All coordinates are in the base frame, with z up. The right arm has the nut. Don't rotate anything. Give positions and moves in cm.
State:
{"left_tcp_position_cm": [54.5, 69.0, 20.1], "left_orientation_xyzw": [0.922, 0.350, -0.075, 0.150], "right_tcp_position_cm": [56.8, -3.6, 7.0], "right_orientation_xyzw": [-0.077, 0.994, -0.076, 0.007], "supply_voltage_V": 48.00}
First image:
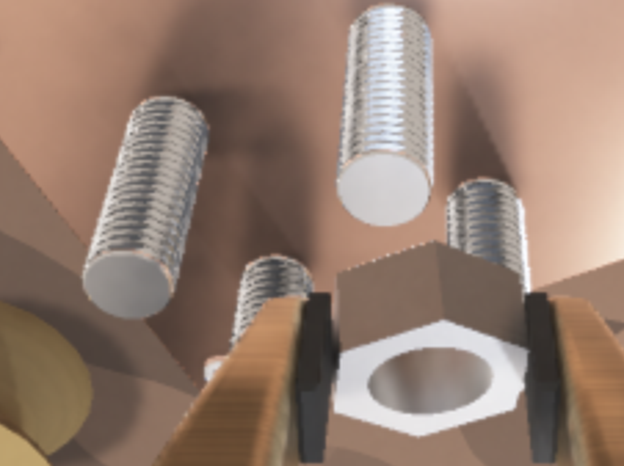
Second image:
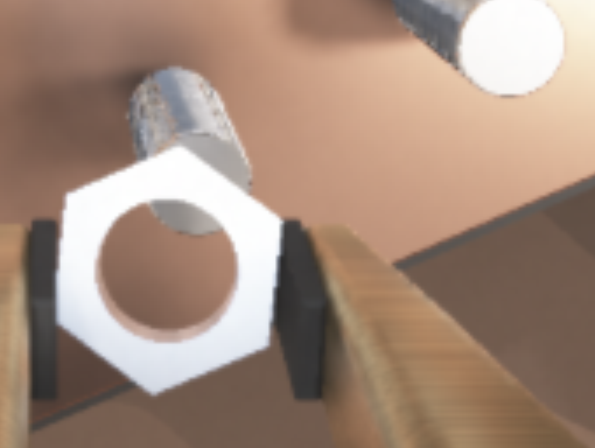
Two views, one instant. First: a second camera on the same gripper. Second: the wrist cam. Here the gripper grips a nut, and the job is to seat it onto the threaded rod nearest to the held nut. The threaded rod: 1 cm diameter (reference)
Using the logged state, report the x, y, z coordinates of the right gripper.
[56.8, -3.6, 7.0]
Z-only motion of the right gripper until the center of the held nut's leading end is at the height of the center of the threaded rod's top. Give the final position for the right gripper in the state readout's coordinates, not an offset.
[56.8, -3.6, 5.2]
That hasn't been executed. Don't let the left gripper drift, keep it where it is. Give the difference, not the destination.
[0.0, 0.0, 0.0]
